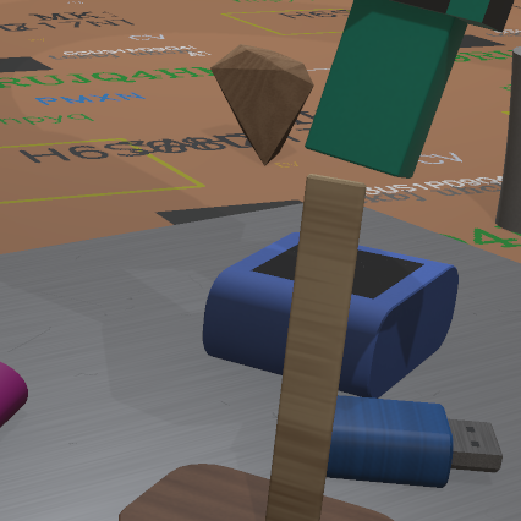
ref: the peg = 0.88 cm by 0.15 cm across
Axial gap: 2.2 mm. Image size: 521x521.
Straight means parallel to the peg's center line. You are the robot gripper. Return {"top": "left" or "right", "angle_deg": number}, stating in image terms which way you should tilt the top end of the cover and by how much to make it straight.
{"top": "left", "angle_deg": 12}
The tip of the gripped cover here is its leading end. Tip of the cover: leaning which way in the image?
Left
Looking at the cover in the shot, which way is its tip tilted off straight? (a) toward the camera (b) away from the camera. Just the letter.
a
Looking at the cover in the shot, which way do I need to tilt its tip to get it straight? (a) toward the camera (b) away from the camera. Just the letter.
b
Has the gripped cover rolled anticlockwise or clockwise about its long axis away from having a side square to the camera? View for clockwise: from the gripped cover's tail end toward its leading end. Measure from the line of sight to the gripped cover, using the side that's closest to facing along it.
clockwise
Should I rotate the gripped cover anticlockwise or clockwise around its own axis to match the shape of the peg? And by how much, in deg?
2 degrees anticlockwise
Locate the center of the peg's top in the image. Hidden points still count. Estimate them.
x=336, y=178
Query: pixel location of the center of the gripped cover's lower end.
x=357, y=163
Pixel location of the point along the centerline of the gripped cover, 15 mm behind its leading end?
x=394, y=56
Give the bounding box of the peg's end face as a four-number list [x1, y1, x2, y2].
[305, 172, 367, 185]
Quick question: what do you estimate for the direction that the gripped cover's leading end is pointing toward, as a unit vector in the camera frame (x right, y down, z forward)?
[-0.26, 0.92, 0.30]
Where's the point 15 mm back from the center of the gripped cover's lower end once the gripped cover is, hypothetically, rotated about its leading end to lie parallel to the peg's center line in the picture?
x=372, y=54
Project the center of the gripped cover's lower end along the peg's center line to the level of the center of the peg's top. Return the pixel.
x=355, y=178
